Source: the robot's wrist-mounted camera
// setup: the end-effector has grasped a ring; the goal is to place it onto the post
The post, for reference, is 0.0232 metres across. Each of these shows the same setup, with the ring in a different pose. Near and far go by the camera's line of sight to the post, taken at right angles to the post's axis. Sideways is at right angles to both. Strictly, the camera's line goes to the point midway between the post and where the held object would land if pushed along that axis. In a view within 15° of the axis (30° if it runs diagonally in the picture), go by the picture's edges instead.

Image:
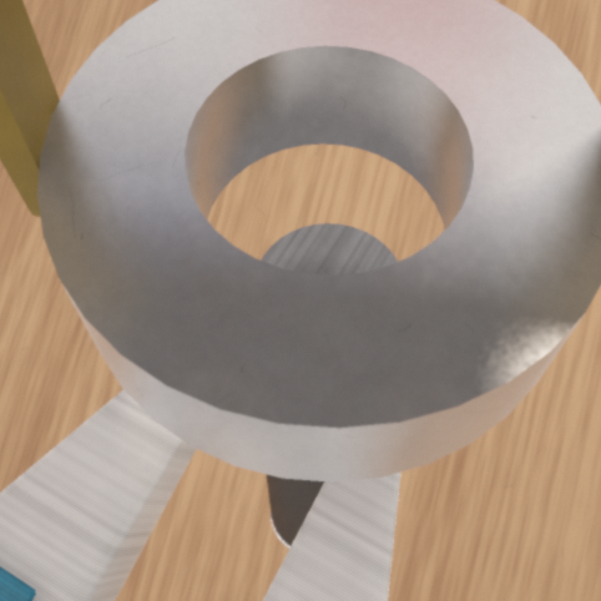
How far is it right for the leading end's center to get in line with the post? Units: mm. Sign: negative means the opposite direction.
1.1
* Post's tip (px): [329, 287]
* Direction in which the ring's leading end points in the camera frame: [0.01, 0.50, 0.87]

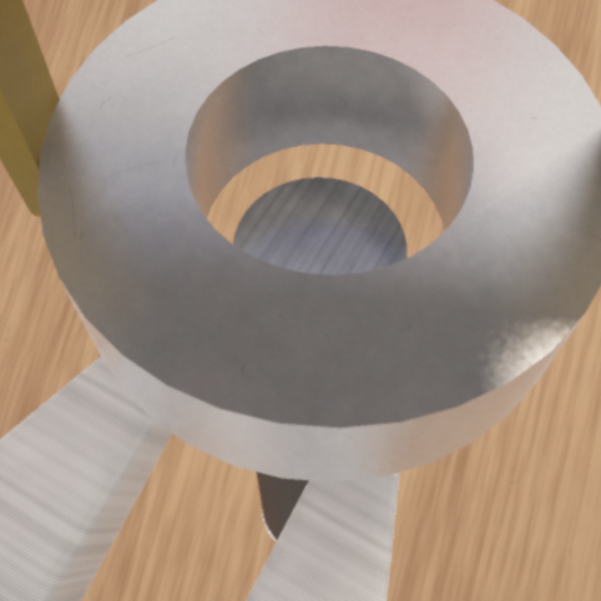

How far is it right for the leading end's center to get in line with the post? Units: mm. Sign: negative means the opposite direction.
-0.5
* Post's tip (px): [319, 247]
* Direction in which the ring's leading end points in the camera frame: [0.00, 0.50, 0.87]

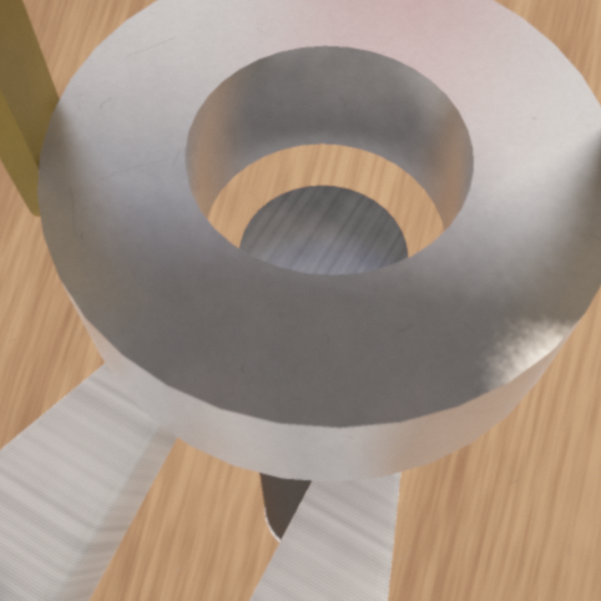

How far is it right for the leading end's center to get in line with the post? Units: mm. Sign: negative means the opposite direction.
0.0
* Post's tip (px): [323, 253]
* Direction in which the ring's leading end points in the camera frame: [0.00, 0.50, 0.87]

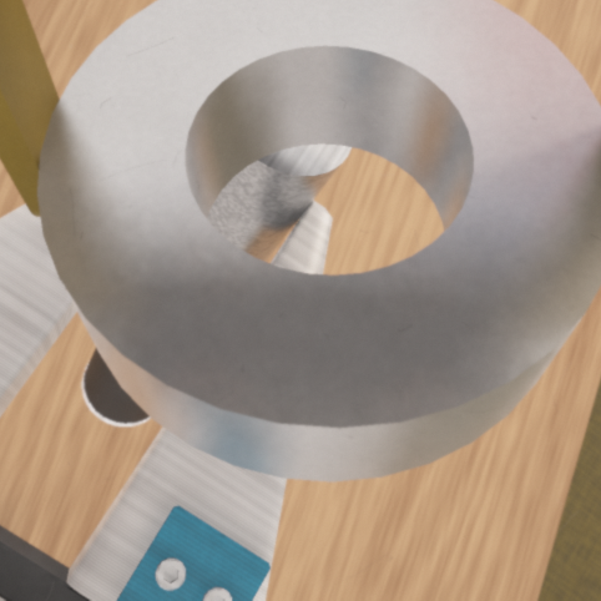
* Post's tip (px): [289, 115]
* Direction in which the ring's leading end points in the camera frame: [0.00, 0.50, 0.87]

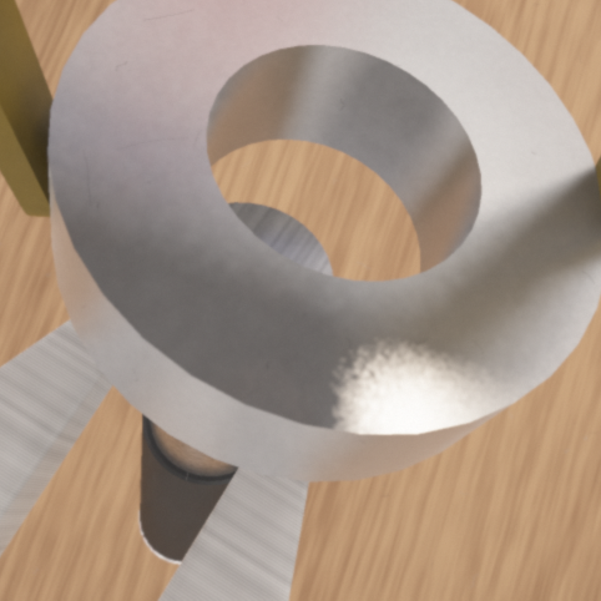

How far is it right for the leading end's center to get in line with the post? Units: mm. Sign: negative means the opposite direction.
-5.9
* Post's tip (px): [247, 275]
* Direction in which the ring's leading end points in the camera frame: [-0.24, 0.46, 0.85]

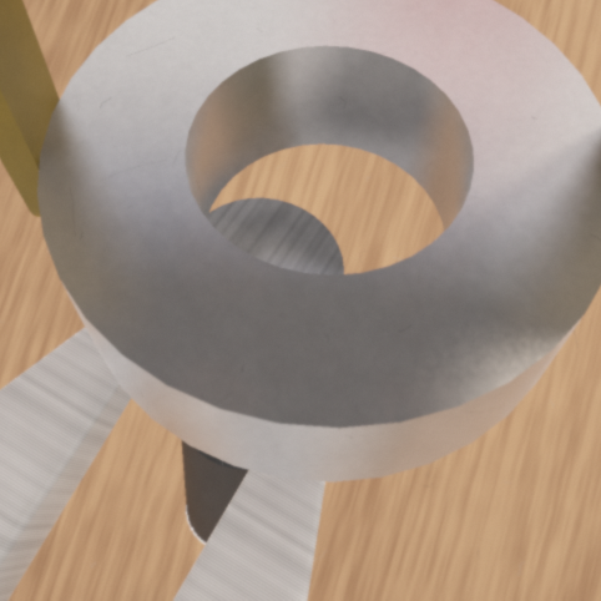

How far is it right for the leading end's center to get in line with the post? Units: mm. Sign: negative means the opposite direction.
-7.5
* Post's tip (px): [262, 265]
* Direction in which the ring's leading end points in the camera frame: [0.00, 0.50, 0.87]

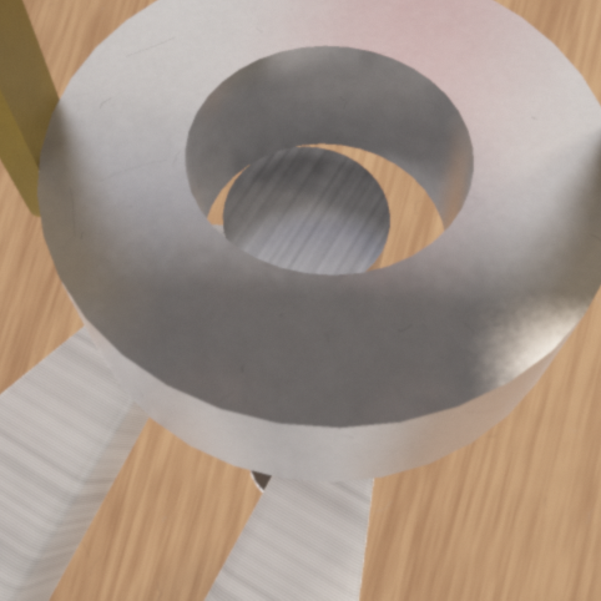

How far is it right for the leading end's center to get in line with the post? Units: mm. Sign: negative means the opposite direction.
-2.6
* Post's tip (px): [306, 215]
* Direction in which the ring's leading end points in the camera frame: [0.00, 0.50, 0.87]

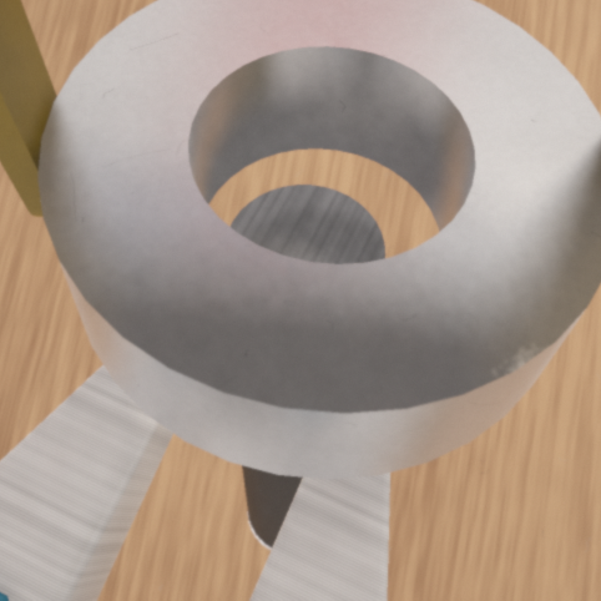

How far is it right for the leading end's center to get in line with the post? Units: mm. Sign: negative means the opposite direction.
-2.1
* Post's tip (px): [305, 248]
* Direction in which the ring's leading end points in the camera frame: [-0.04, 0.54, 0.84]
